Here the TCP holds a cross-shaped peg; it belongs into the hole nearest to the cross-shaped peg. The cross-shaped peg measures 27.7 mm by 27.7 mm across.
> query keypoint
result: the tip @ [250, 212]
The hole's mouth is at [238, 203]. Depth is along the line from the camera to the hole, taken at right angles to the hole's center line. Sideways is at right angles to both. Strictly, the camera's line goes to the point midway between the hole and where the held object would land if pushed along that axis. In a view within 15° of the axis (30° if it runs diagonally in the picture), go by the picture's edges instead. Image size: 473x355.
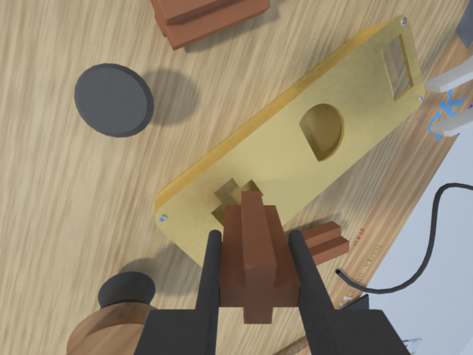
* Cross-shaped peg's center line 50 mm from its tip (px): [258, 285]
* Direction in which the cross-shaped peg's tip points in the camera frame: [0.00, -0.38, 0.92]
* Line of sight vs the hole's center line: 31°
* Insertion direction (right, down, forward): [-0.33, -0.28, 0.90]
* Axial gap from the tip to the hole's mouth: 10.9 mm
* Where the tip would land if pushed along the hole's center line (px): [243, 205]
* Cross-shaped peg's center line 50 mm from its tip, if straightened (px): [303, 270]
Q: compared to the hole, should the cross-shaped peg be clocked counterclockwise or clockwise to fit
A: counterclockwise
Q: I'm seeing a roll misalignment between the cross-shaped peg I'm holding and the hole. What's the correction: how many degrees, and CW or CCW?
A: 35° CCW
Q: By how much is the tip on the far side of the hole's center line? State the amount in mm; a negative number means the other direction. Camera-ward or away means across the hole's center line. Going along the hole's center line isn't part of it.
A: 3.2
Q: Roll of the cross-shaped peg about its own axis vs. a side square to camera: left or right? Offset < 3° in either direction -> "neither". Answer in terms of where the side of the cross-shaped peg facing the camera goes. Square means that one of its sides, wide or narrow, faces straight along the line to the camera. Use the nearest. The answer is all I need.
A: Right
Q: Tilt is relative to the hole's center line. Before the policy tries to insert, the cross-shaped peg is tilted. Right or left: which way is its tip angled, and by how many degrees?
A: Right, 19 degrees
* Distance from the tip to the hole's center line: 3.7 mm
